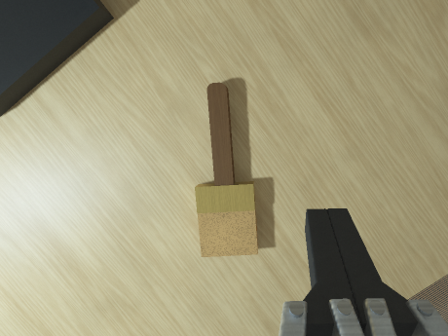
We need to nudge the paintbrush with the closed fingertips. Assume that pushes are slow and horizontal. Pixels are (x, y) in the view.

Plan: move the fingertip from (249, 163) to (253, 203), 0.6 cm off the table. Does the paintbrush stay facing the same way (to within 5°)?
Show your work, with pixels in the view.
In the view, it goes mostly down.
The center of mass is at (225, 190).
The push's line passes right of the center of mass.
Pushing down, right of the center of mass, turns it clockwise.
Answer: No.
